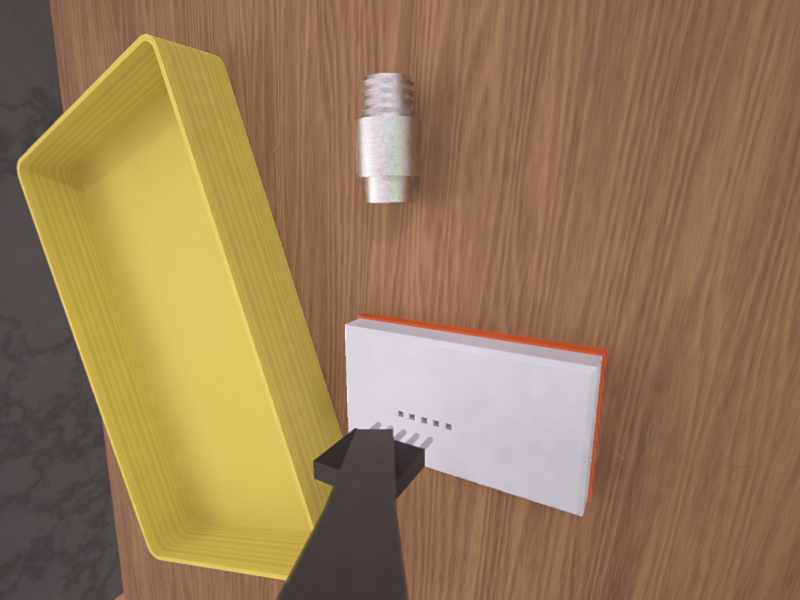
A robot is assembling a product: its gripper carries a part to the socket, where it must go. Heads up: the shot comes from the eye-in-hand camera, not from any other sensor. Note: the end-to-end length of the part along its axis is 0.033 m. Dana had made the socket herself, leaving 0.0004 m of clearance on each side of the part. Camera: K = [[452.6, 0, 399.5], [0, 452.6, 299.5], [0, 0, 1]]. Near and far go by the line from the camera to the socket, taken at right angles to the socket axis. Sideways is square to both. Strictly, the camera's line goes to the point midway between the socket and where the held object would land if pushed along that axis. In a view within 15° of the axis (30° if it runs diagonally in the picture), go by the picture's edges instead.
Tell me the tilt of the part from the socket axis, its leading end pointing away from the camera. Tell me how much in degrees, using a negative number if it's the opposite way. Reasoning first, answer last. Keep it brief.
Leading end at [404, 431]
10 mm back along its center line: [389, 445]
If it were straight, that would be at [389, 445]
The difference has a component of 0.2 px away from the camera
At about 2.3 px/mm, that's 0.2 / 2.3 = 0.1 mm
Its rear end leans asin(0.1 / 10) = 1° that way, so its leading end points towards the camera
=> -1
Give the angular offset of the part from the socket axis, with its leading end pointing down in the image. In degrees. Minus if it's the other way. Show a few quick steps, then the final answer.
Leading end at [404, 431]
10 mm back along its center line: [389, 445]
If it were straight, that would be at [389, 445]
The difference has a component of 0.3 px down in the image
At about 3.13 px/mm, that's 0.3 / 3.13 = 0.1 mm
Its rear end leans asin(0.1 / 10) = 1° that way, so its leading end points up in the image
=> -1
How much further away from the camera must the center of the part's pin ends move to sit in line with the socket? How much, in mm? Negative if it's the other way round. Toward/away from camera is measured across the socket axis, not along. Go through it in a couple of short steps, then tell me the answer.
Leading end at [404, 431], socket at [423, 420]
Gap along the axis ≈ 16.9 mm
Pushed straight in, it lands at [426, 411]
Its miss has a component of 8.0 px towards the camera
Scale that way ≈ 2.12 px/mm
Offset = 8.0 / 2.12 = 3.8 mm
=> 3.8
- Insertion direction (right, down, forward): [0.49, -0.20, 0.85]
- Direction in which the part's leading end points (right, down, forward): [0.49, -0.21, 0.84]
